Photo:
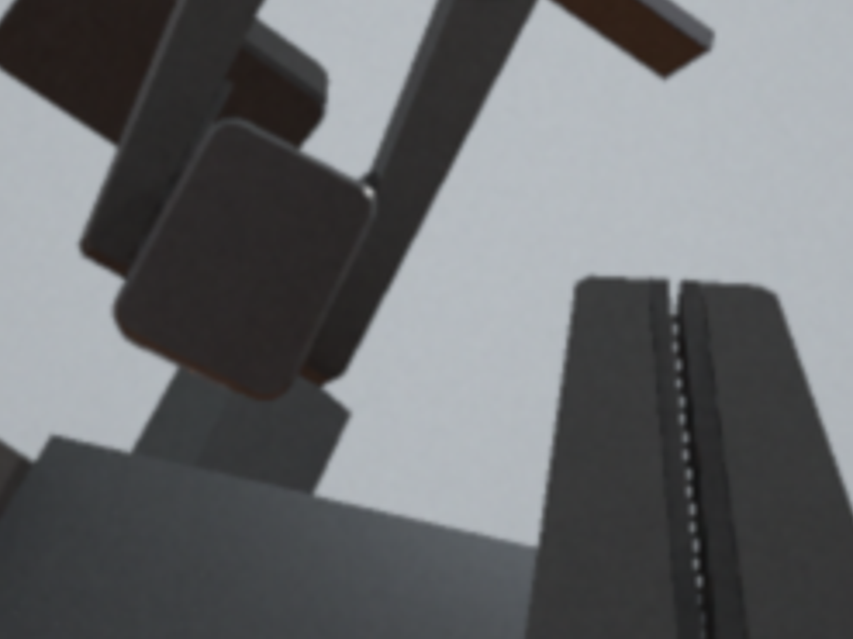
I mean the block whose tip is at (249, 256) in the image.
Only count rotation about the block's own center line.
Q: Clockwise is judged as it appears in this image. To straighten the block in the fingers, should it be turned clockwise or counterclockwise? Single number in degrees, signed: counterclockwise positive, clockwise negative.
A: -2

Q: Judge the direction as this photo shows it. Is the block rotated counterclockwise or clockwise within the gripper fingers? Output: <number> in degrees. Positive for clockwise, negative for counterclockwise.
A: -2

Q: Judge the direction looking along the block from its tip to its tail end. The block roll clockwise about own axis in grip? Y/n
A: No
